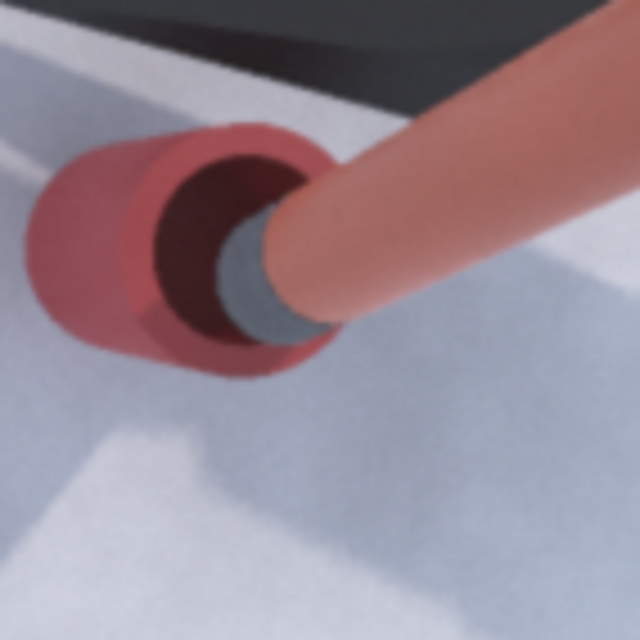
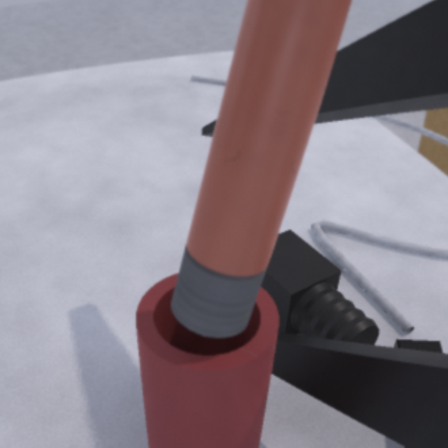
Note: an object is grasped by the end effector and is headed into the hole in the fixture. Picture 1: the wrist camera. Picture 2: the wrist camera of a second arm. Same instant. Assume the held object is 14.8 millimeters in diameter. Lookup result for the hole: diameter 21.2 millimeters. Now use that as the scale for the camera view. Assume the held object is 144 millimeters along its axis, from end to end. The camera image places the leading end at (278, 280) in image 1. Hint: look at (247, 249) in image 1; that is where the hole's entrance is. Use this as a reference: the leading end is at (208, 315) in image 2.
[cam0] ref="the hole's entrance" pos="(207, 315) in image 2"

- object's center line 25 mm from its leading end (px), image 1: (369, 232)
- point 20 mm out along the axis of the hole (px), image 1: (296, 251)
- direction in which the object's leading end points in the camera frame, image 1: [-0.52, 0.29, 0.80]
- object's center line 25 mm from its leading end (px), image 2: (243, 197)
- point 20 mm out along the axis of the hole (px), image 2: (209, 233)
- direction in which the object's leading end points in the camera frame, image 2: [-0.22, 0.85, 0.48]
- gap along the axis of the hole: 0.41 cm
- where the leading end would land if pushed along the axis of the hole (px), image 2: (208, 330)
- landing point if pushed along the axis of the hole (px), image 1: (268, 279)
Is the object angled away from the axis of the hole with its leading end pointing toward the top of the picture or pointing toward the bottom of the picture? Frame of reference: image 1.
down
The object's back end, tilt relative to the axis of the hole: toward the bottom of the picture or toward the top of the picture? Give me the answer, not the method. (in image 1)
up
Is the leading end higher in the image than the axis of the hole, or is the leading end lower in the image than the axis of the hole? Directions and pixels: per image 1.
lower
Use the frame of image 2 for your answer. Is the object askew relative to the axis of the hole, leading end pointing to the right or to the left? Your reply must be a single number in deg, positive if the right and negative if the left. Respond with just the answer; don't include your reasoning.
-12
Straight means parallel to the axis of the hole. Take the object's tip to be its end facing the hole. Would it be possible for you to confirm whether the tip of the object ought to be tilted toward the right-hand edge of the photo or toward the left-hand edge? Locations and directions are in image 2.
It ought to be tilted toward the right-hand edge.
